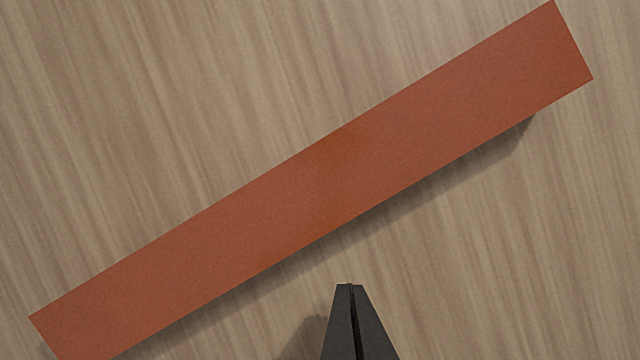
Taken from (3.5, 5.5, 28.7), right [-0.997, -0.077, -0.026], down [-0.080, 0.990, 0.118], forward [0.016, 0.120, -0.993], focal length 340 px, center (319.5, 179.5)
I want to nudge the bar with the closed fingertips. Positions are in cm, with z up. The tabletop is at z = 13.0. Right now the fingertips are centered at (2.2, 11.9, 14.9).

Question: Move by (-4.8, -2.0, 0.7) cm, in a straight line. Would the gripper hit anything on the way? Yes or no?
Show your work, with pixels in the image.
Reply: Path of the gripper's tip: (348, 294) to (476, 265)
Height above the table: 1.9 cm to 2.6 cm
Nothing is in the way.
Answer: No
